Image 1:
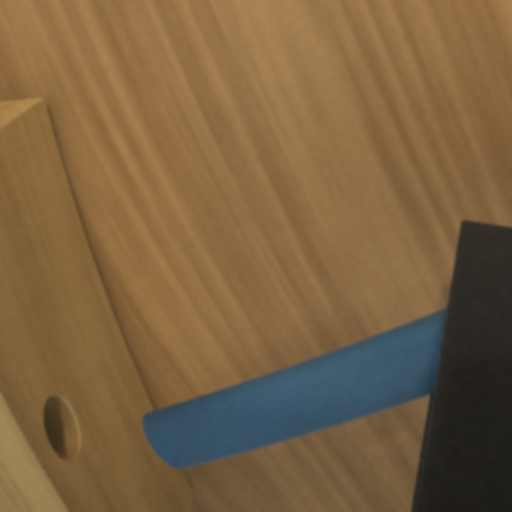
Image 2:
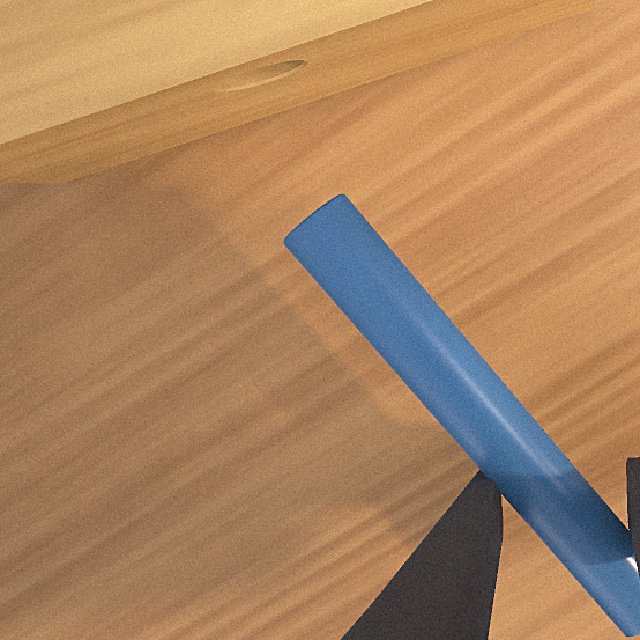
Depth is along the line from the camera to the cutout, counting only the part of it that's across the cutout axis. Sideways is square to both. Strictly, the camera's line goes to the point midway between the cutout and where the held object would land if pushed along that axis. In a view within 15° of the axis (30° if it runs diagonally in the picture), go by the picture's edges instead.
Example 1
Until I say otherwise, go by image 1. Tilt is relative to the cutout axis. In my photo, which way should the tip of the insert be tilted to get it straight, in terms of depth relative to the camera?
Toward the camera
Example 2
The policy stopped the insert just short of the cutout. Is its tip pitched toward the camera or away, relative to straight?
Its tip is pitched away from the camera.
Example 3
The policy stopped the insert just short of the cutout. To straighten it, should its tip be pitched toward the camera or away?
Its tip should be pitched toward the camera.
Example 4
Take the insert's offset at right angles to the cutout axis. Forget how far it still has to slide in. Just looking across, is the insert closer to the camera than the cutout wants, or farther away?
closer
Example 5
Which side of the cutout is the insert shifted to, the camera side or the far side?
The camera side, 0.7 mm.
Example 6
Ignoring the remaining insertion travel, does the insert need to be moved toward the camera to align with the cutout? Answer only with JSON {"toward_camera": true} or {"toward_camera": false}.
{"toward_camera": false}
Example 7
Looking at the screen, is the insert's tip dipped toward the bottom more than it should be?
Yes
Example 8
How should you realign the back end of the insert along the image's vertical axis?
Tilt it down
